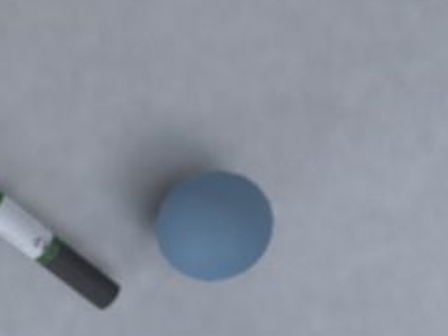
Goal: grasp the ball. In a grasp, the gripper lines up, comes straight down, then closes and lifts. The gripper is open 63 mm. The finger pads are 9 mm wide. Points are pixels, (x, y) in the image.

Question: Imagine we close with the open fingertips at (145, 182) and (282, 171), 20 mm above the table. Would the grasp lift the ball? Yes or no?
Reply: No
